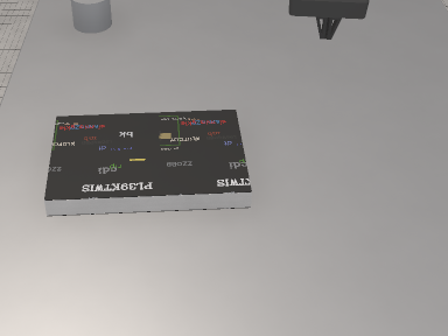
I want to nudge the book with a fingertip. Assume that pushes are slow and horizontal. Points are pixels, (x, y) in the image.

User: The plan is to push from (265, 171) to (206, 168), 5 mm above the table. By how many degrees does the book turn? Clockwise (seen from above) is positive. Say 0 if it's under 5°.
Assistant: 0
